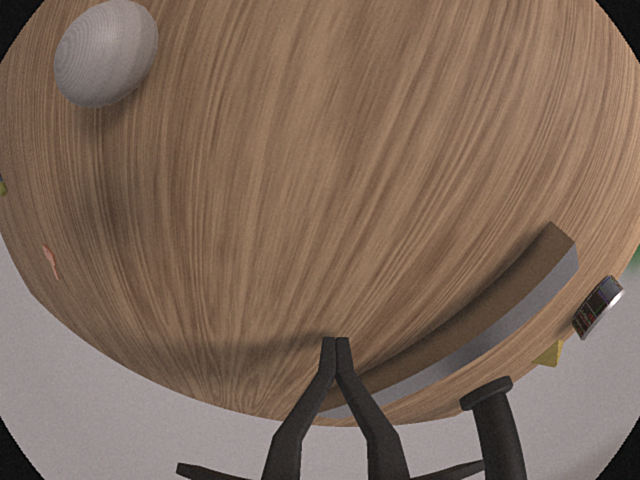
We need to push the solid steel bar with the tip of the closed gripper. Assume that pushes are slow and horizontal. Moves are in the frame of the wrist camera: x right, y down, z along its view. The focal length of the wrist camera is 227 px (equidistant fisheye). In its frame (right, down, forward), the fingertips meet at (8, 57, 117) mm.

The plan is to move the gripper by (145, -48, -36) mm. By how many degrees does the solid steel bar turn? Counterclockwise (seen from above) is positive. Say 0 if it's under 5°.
-14

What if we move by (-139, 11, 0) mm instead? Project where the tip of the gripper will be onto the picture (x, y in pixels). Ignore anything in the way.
(138, 334)
